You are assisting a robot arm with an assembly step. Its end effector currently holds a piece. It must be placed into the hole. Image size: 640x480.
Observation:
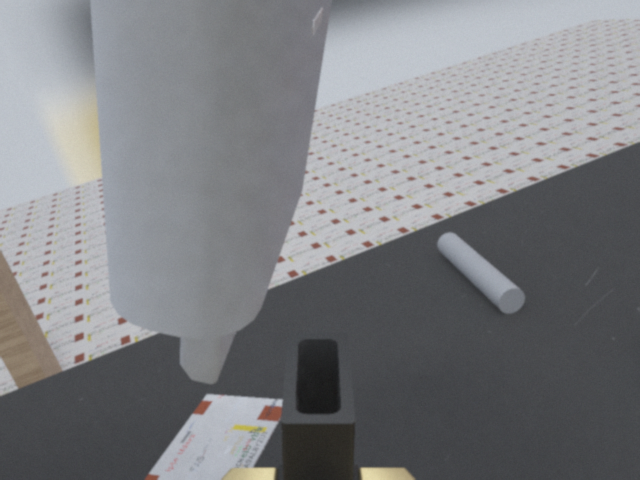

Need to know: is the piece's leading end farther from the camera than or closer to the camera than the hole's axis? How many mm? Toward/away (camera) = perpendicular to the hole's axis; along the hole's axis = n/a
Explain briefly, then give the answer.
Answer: Tip at (213, 352), hole at (318, 373)
Gap along the axis ≈ 1.2 mm
Pushed straight in, it lands at (214, 359)
Its miss has a component of 20.8 px farther from the camera
Scale that way ≈ 4.07 px/mm
Offset = 20.8 / 4.07 = 5.1 mm
Final answer: Farther, 5.1 mm
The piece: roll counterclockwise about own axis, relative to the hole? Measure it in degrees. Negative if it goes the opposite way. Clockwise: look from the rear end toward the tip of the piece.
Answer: -8
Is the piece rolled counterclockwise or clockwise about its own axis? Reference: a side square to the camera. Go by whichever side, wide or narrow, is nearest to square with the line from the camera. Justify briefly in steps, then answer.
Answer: Across its tip, its midline runs from (200, 350) to (226, 355)
Square to the camera, that would run from (200, 352) to (227, 353)
So it's rolled about 14° clockwise
Final answer: Clockwise
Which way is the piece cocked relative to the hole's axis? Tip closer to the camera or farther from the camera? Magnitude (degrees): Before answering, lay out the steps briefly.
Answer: If it were straight, the piece would be seen about 55° from end-on
It's seen about 44° from end-on
Its rear end leans 55 - 44 = 11° closer to the camera, so its tip points farther from the camera
Final answer: Farther, 11°
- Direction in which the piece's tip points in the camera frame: [-0.15, 0.82, 0.56]
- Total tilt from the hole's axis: 12°
